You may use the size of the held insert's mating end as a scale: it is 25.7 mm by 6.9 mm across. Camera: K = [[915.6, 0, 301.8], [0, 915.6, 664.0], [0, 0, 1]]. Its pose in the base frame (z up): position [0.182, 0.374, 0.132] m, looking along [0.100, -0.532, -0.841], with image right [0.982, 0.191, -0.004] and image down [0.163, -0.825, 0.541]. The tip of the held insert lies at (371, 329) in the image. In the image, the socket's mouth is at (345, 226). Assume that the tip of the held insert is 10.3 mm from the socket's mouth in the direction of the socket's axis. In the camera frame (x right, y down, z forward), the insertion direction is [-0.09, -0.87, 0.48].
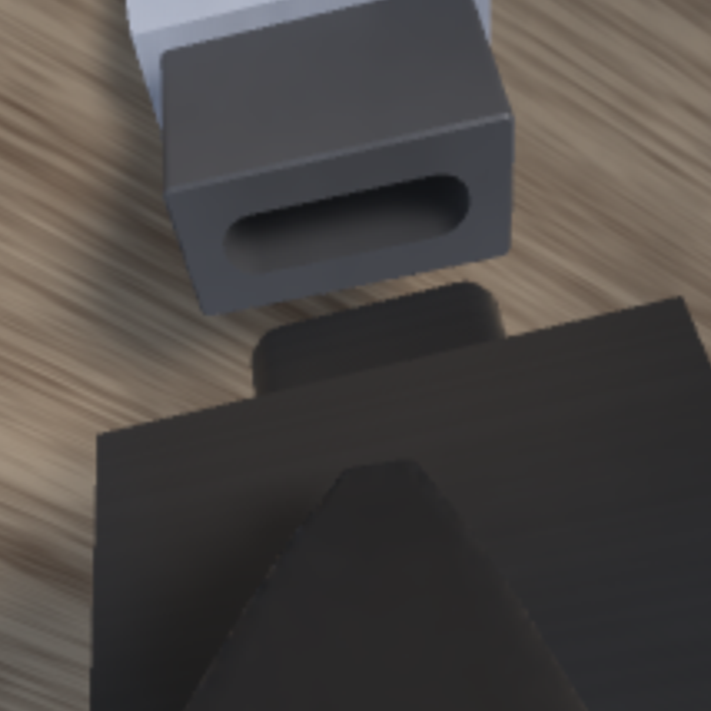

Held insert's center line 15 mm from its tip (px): (390, 438)
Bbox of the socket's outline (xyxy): [223, 175, 468, 273]
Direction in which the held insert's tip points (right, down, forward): [-0.09, -0.87, 0.48]
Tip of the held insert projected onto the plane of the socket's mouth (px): (359, 263)
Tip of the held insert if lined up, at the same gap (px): (357, 293)
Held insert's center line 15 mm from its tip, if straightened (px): (390, 438)

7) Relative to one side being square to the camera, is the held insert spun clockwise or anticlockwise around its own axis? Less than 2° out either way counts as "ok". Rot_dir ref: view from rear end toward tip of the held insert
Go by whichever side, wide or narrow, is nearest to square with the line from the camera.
ok

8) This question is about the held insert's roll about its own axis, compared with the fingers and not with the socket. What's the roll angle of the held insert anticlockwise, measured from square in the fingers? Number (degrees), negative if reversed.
0

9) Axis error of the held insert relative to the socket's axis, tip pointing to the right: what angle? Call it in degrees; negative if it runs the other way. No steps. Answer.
0

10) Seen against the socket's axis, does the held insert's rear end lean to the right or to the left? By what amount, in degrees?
0°

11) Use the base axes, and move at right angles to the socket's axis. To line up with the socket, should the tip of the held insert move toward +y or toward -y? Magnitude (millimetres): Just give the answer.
+y, 4 mm

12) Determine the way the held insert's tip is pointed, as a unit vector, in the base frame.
[-0.18, 0.44, -0.88]

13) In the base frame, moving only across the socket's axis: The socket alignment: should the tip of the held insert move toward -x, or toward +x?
-x

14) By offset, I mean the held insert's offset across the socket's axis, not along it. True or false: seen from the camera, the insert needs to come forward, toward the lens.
True

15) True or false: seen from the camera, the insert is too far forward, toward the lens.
False

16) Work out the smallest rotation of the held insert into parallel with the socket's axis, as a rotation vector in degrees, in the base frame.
[0, 0, 0]
